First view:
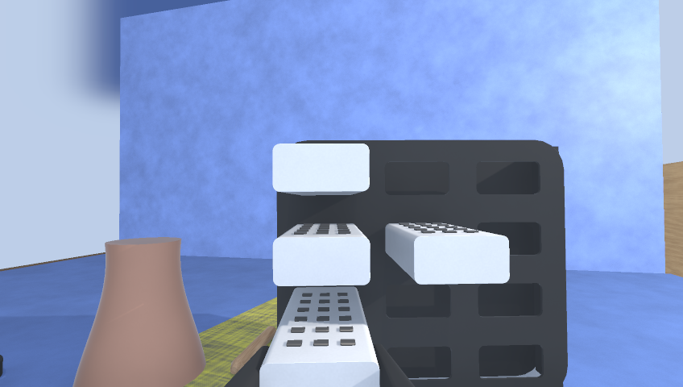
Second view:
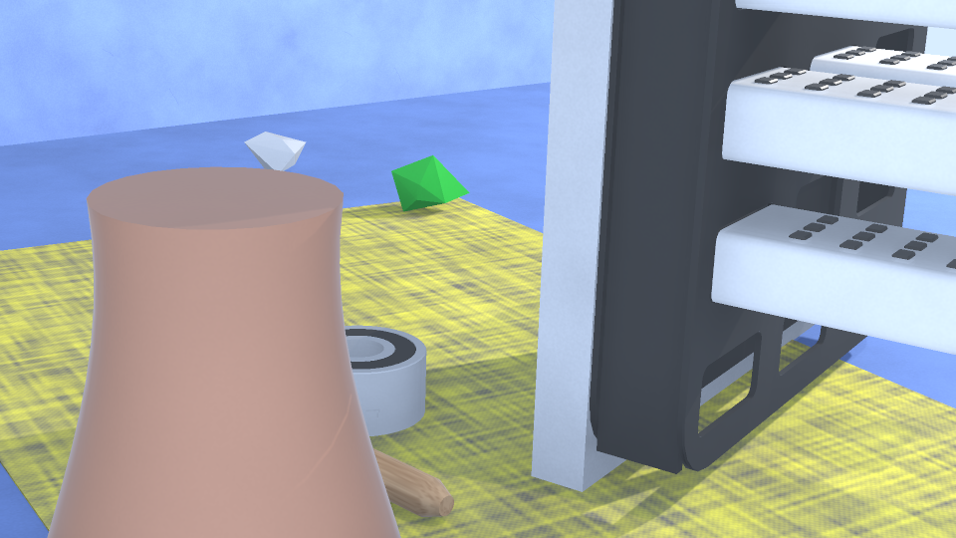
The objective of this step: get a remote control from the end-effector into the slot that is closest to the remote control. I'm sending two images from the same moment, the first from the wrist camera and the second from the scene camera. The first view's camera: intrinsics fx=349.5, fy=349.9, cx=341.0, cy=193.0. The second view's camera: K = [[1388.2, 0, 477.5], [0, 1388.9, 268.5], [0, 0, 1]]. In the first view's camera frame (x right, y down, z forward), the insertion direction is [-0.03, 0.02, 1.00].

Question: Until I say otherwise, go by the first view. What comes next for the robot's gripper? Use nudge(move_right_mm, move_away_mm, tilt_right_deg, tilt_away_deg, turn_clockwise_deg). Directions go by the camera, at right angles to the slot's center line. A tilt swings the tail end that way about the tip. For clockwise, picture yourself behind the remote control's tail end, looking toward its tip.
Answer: nudge(0.0, 0.0, 0, 0, 0)
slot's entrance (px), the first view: (325, 302)
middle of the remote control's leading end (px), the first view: (325, 303)
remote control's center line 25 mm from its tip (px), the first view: (324, 318)
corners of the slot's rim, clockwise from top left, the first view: (292, 286), (358, 285), (358, 319), (292, 320)
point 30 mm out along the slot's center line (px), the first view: (324, 321)
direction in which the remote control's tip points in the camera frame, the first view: [-0.03, 0.02, 1.00]
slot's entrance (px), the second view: (743, 251)
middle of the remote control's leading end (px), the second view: (743, 251)
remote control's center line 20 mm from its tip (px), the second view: (822, 267)
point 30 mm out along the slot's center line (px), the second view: (863, 275)
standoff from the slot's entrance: 0 mm
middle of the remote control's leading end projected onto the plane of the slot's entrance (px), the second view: (743, 251)
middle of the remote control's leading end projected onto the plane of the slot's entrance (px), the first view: (325, 302)
